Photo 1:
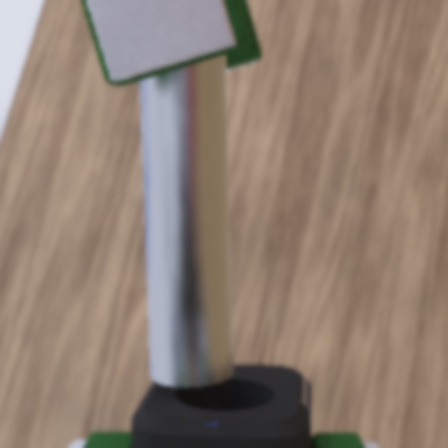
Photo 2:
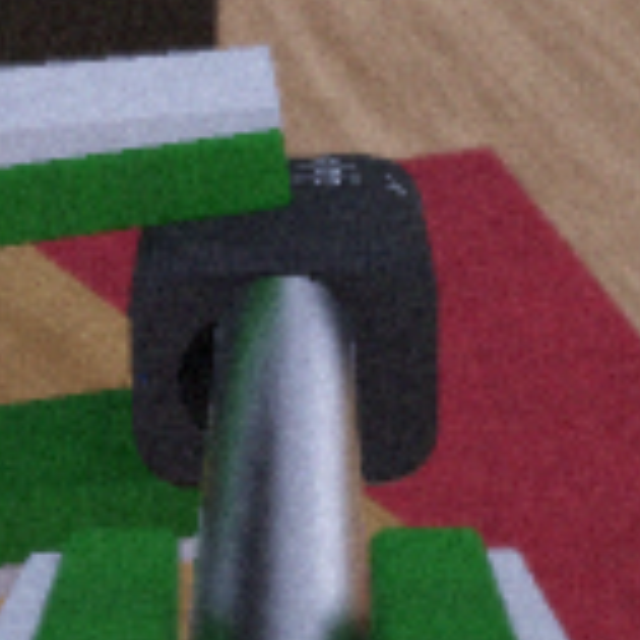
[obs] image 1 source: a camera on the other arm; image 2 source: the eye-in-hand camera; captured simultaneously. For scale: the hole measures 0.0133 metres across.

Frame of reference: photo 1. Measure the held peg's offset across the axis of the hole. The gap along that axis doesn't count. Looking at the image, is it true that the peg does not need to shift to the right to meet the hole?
No
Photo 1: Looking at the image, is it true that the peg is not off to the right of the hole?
Yes
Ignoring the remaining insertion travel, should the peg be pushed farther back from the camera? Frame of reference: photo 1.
No.
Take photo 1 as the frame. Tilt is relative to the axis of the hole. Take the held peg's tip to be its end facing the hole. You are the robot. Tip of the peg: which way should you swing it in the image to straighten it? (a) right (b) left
b
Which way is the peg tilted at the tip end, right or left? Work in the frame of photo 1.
Right
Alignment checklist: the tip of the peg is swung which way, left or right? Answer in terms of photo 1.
right
